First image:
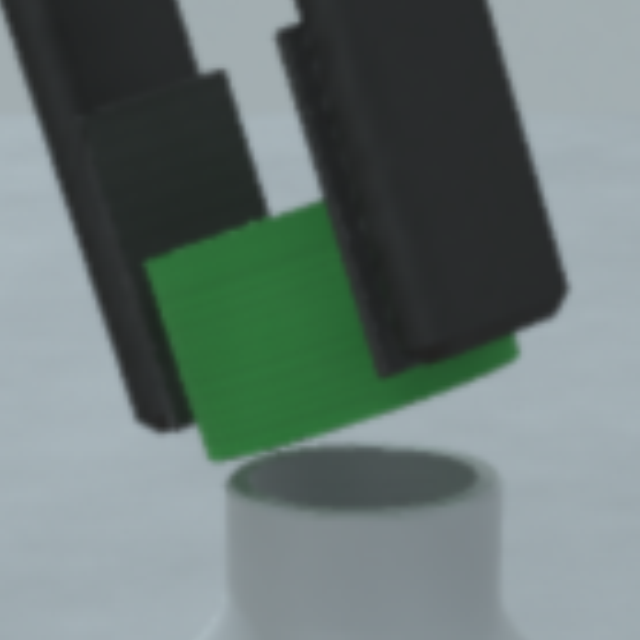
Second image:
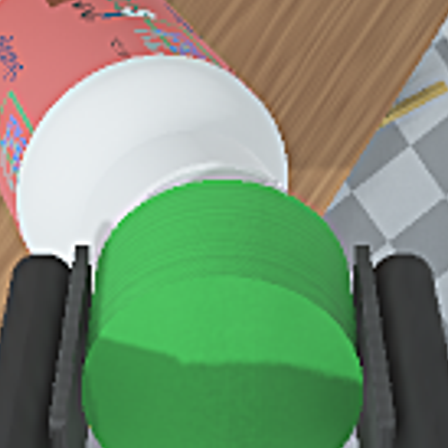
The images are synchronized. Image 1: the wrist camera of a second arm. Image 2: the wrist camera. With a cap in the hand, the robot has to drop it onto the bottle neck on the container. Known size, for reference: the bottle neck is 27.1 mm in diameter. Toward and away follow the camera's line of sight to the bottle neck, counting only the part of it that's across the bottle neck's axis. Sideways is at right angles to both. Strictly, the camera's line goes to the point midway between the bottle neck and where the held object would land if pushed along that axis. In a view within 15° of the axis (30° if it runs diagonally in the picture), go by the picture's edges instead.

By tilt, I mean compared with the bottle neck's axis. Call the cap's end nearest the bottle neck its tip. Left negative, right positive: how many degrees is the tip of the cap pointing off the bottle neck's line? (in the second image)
20°
